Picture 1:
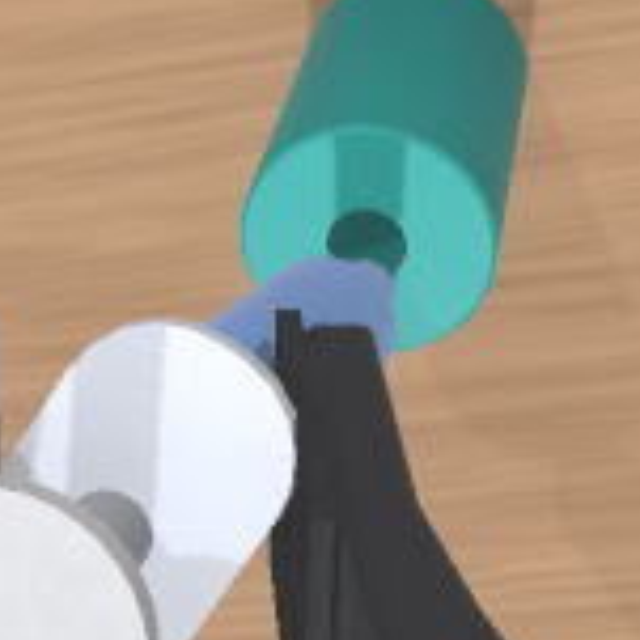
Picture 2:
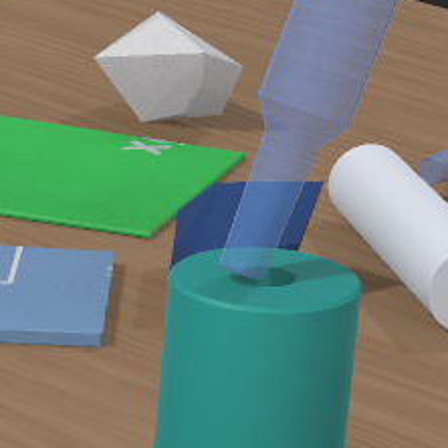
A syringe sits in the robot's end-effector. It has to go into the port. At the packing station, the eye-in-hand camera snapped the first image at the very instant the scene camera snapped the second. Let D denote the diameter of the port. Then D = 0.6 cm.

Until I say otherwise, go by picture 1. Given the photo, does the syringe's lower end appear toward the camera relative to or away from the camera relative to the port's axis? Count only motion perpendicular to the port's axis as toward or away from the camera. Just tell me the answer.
away
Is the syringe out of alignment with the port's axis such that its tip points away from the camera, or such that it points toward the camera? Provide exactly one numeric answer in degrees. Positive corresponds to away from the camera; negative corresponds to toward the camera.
20
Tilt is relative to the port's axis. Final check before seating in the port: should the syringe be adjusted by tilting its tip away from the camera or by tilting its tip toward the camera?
It should be adjusted by tilting its tip 20° toward the camera.
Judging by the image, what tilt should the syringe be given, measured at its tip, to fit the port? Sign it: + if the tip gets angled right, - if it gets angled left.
-6°
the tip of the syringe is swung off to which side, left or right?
right
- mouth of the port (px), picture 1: (366, 245)
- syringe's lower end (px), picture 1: (364, 289)
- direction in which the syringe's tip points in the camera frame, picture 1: [0.26, -0.11, 0.96]
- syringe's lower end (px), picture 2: (240, 272)
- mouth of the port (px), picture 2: (266, 276)
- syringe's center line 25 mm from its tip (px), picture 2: (331, 39)
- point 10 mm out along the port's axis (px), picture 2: (275, 182)
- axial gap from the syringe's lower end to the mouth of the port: 1 mm
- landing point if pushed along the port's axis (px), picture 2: (239, 281)
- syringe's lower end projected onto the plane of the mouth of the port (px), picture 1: (366, 283)
